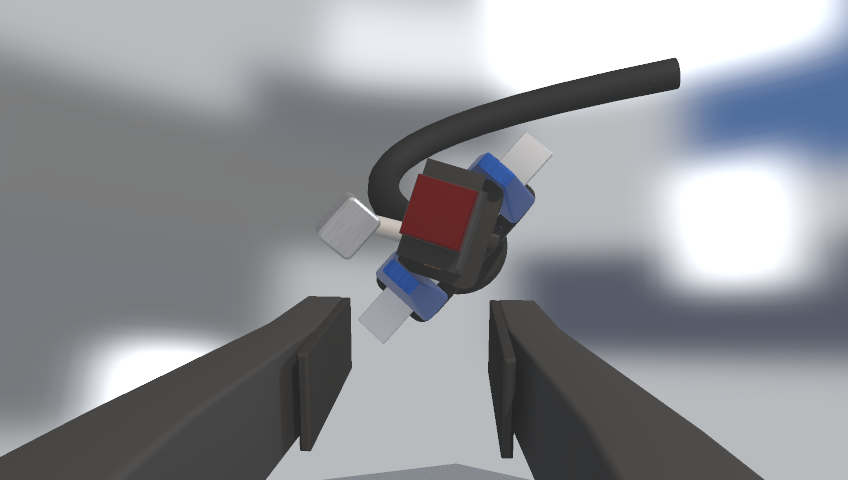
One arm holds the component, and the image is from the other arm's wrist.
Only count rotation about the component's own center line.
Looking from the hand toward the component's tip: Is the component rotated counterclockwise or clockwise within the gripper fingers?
clockwise
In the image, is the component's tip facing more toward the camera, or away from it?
toward
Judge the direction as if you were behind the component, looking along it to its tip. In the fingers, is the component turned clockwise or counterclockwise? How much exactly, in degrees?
clockwise, 24 degrees
